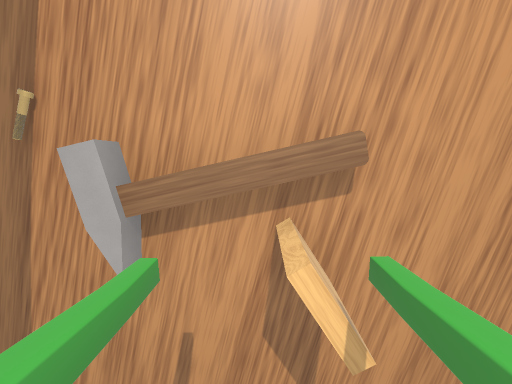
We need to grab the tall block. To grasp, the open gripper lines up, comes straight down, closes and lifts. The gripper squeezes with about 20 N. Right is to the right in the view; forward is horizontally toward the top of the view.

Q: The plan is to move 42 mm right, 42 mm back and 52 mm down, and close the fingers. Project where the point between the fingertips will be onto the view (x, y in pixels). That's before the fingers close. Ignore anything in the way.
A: [321, 289]

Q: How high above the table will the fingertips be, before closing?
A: 42 mm

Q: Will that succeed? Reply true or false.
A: true

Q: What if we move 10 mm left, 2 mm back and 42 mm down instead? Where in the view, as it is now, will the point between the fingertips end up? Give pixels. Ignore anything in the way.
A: [247, 238]

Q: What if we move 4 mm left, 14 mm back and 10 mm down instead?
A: [255, 284]

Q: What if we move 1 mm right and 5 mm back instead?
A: [265, 280]

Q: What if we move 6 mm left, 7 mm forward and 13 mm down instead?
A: [250, 242]

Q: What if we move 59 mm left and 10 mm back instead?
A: [136, 286]

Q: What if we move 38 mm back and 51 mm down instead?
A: [262, 282]

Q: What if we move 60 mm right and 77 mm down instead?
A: [338, 221]

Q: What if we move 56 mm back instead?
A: [262, 375]
